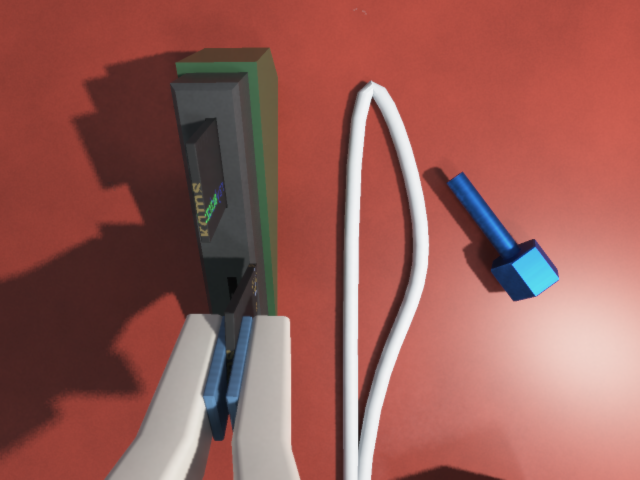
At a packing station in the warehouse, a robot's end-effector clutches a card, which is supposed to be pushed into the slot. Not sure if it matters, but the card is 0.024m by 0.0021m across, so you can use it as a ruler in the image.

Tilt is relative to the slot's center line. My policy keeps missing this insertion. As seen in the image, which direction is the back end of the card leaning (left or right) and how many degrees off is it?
Left, 4 degrees

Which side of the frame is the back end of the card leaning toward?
Left

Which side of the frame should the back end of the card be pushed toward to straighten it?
Right

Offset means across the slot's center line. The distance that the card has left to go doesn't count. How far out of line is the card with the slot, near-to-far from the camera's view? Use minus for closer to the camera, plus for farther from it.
-10.8 mm

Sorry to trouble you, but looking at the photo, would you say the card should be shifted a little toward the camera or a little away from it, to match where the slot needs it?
away

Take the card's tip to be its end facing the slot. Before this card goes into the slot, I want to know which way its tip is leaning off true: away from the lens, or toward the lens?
Away from the lens

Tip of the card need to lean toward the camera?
Yes

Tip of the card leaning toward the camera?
No

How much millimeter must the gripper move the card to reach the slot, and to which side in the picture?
4.7 mm to the left

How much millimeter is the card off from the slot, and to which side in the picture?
4.7 mm to the right

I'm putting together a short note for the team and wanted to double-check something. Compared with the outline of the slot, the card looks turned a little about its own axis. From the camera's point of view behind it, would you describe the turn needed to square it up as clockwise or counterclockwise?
Counterclockwise

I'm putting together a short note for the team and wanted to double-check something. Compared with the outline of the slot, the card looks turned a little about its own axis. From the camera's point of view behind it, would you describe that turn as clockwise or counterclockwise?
Clockwise
